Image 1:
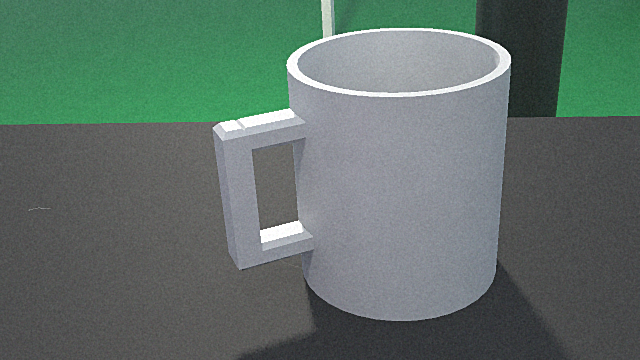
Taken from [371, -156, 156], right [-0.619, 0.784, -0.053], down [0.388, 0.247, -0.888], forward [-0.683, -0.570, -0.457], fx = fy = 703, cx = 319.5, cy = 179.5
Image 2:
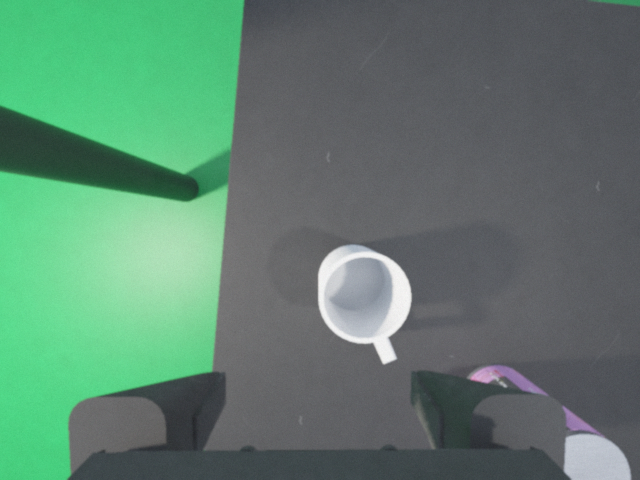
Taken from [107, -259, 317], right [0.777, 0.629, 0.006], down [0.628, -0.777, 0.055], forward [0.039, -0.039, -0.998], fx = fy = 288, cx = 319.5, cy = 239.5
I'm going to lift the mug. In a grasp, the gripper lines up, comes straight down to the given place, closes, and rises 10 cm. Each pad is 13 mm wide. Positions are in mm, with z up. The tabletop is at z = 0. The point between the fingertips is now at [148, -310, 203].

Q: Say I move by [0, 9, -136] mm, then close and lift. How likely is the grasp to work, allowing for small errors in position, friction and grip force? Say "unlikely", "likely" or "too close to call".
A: too close to call

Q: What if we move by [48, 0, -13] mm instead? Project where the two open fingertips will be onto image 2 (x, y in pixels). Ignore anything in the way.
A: [317, 434] and [480, 433]

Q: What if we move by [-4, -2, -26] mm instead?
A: [233, 357] and [385, 356]

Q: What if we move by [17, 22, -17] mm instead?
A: [296, 352] and [457, 351]

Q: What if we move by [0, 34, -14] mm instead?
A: [283, 312] and [449, 311]
